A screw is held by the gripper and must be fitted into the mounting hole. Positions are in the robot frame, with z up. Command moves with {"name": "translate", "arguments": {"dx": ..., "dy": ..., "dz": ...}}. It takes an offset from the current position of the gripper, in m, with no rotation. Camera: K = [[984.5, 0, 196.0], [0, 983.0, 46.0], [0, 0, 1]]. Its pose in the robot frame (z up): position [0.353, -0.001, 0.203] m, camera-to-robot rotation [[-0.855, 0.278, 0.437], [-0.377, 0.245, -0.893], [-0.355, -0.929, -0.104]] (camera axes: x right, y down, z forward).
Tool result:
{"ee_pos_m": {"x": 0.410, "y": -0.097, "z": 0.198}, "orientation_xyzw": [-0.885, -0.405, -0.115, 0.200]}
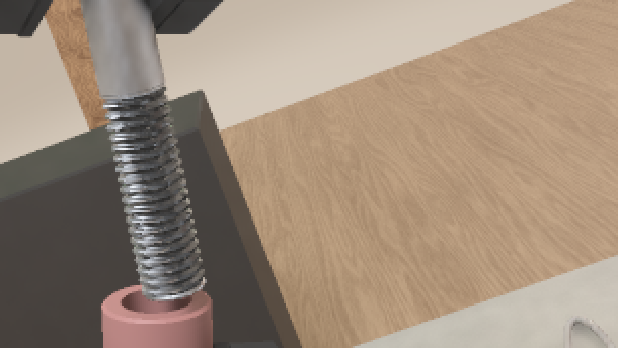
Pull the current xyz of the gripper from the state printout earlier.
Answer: {"x": 0.410, "y": -0.097, "z": 0.198}
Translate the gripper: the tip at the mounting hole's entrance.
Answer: {"name": "translate", "arguments": {"dx": 0.003, "dy": 0.000, "dz": -0.001}}
